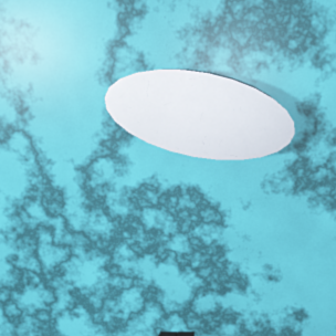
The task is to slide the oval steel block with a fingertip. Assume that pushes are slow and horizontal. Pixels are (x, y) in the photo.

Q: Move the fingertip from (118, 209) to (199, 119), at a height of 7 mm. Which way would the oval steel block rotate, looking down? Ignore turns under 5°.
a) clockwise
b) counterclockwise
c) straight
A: c
